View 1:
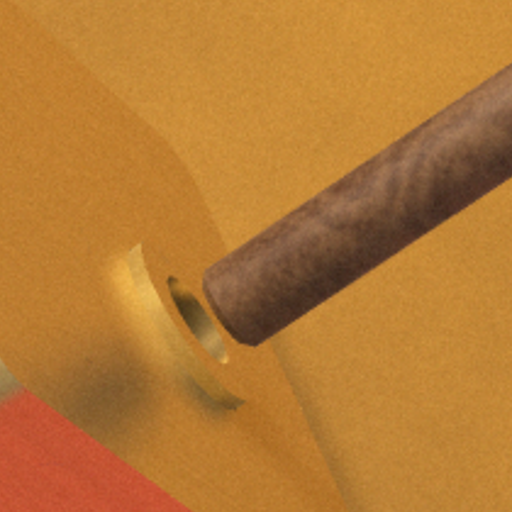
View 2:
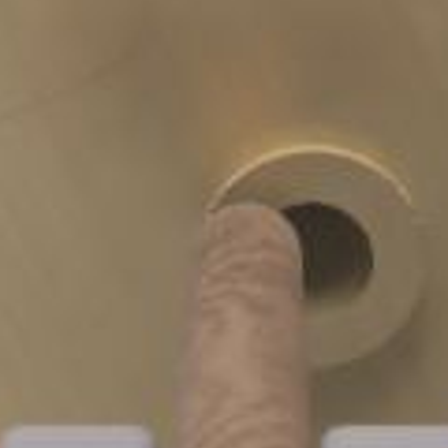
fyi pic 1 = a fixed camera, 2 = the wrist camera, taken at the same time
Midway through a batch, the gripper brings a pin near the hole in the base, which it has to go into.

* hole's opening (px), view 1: (197, 320)
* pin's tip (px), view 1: (223, 313)
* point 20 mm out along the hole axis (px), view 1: (362, 209)
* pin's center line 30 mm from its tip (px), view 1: (479, 141)
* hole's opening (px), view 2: (311, 261)
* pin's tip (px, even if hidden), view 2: (246, 252)
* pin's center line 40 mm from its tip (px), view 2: (242, 438)
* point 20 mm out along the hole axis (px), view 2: (316, 343)
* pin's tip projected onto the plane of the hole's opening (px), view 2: (246, 238)
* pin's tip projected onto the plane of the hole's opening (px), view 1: (191, 334)

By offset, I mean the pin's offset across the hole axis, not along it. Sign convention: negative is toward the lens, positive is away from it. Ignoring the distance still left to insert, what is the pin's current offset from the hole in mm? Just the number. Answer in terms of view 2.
-2.1

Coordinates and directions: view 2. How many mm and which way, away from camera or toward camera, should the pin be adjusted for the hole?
2.1 mm away from the camera.
